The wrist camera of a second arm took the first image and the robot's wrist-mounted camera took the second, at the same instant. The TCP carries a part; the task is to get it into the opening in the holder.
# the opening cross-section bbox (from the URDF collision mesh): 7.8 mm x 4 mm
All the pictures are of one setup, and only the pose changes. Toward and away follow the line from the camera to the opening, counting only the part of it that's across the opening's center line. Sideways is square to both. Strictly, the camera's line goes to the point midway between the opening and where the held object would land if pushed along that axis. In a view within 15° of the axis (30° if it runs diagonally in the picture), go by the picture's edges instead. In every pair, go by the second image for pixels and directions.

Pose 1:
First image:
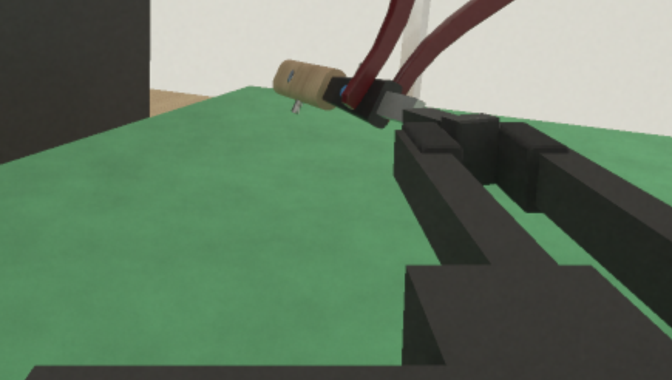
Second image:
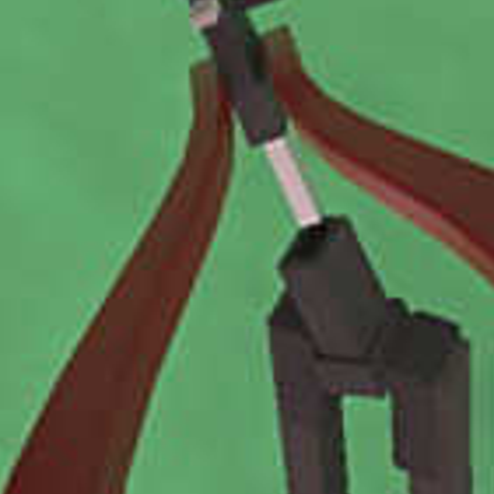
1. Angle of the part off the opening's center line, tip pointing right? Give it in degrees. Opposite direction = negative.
-1.9
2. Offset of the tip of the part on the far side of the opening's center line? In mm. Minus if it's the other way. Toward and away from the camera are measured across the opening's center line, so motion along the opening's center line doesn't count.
-6
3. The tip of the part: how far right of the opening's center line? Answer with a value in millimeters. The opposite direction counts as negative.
2
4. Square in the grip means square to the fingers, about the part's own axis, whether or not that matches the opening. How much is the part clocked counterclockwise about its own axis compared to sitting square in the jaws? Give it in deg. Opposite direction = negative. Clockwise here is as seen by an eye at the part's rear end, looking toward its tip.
-9.1
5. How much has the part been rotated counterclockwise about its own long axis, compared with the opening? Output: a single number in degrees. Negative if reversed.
27.6
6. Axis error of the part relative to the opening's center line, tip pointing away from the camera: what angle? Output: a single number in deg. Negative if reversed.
-0.1
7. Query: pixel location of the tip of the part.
[311, 210]
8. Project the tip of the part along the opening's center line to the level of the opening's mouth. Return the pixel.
[333, 254]

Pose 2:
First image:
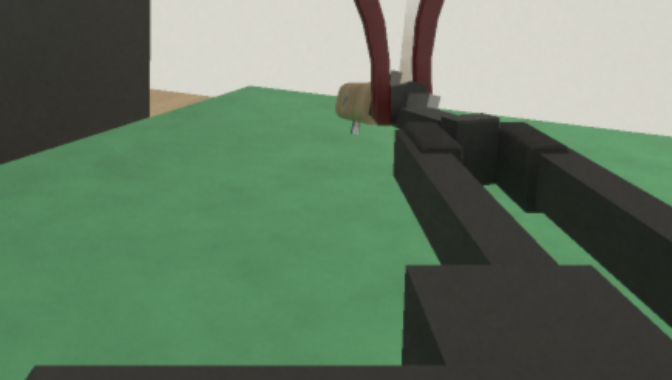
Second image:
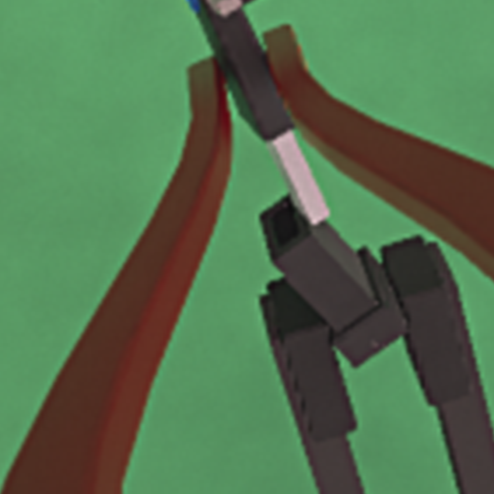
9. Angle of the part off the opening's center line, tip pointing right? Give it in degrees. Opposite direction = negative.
-15.7
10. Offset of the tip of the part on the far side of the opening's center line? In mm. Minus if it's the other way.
-6
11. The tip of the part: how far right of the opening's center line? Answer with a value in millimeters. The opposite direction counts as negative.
4
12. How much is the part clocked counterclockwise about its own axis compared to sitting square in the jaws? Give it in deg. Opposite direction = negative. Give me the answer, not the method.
14.8
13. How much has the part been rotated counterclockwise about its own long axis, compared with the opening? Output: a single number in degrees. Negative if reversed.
14.8
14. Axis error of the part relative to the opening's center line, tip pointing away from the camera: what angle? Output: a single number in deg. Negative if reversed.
-4.0
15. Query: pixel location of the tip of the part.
[313, 211]
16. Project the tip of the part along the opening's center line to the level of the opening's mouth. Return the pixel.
[322, 221]

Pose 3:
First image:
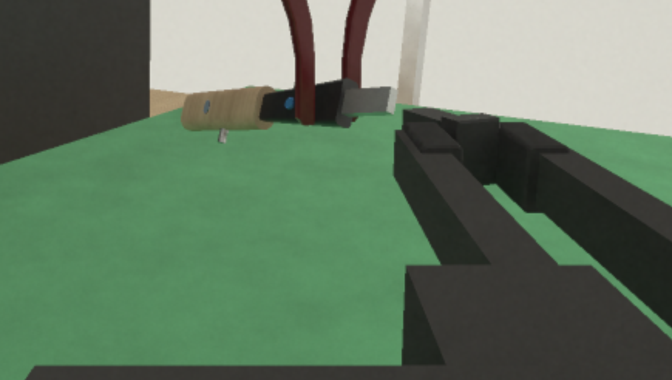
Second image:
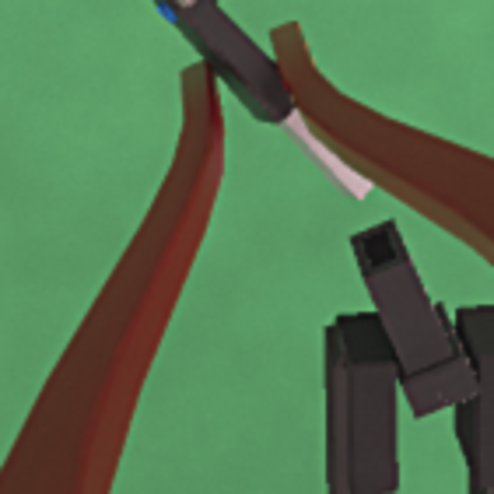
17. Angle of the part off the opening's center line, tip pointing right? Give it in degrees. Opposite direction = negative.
18.3
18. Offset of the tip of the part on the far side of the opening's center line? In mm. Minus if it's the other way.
-5
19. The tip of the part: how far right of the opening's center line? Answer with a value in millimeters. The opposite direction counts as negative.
1
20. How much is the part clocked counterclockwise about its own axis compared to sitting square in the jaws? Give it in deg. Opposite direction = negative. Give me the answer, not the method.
19.9
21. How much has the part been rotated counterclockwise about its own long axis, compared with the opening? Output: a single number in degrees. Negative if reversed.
21.5
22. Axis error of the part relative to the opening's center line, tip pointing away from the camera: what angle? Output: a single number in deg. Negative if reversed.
-10.8
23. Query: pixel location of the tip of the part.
[358, 190]
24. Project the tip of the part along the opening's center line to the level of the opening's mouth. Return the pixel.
[393, 265]

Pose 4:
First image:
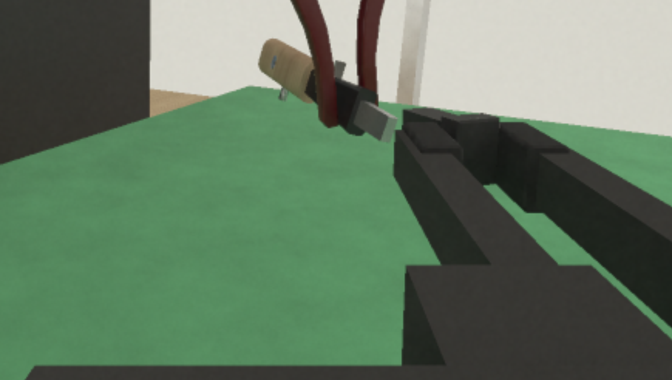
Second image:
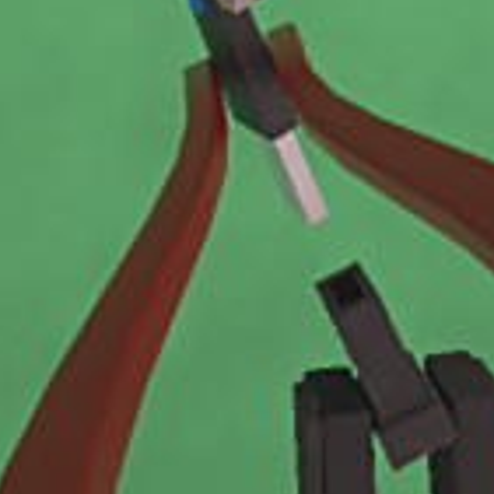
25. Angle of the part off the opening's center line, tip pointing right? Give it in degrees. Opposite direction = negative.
-1.9
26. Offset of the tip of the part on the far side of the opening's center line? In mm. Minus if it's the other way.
2
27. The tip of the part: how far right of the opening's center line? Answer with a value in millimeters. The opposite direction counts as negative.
0
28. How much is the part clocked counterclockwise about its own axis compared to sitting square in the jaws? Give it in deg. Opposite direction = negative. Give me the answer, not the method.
23.7
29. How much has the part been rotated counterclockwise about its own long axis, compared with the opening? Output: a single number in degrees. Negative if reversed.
15.8
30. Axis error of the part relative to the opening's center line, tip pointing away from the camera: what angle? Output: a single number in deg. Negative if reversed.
6.1
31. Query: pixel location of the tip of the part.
[308, 212]
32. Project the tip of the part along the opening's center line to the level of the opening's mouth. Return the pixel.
[342, 283]
